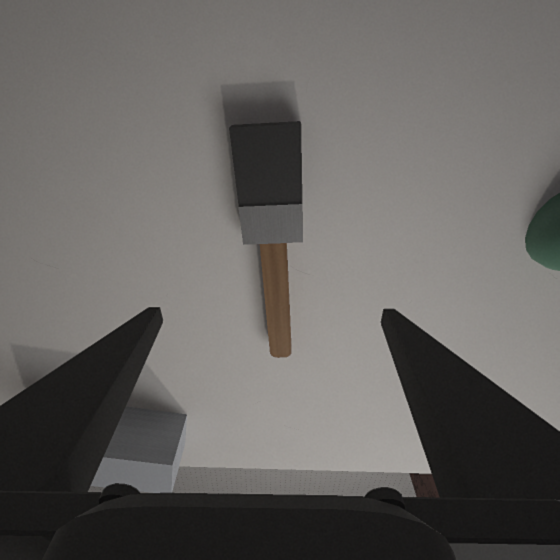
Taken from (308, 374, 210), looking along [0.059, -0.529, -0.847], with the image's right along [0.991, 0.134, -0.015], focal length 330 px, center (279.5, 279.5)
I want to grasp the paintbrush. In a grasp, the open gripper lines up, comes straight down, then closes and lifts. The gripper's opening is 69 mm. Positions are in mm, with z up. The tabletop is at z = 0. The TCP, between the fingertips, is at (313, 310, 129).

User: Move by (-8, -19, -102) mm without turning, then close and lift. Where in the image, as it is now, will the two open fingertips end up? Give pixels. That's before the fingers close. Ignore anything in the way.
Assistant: (204, 232) and (318, 233)

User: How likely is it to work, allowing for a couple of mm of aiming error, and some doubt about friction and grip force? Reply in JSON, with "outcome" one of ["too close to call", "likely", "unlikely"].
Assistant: {"outcome": "unlikely"}

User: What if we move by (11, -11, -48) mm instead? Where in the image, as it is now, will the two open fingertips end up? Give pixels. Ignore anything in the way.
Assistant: (221, 270) and (372, 271)

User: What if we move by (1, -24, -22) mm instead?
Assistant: (183, 327) and (352, 328)

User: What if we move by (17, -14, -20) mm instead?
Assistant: (224, 315) and (400, 317)

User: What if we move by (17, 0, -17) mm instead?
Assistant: (224, 290) and (416, 291)

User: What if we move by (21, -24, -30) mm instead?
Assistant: (235, 319) and (395, 320)

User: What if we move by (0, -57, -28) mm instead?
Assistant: (187, 370) and (331, 371)

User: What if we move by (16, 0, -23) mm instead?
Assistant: (223, 280) and (406, 281)
